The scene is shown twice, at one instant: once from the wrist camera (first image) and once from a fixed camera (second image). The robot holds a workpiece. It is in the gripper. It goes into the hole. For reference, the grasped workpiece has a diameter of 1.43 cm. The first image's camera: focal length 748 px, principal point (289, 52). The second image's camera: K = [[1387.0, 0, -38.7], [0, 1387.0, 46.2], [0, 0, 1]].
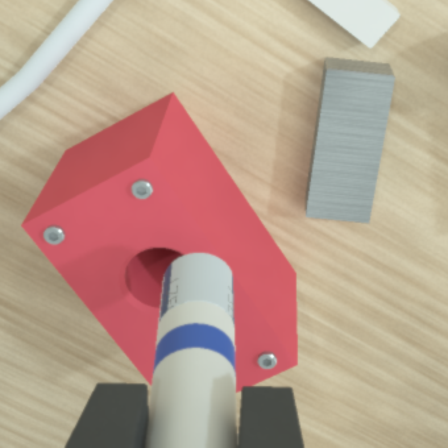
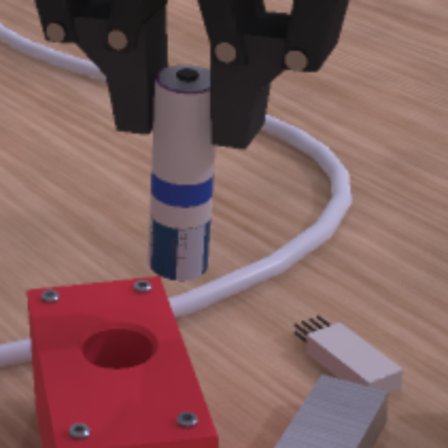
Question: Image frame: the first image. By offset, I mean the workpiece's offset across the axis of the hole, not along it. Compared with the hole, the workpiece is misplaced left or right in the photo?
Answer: Right

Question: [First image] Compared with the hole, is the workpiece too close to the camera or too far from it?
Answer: Too close

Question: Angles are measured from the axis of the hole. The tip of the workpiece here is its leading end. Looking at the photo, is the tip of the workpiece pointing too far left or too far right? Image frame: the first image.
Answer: It's pointing too far left.
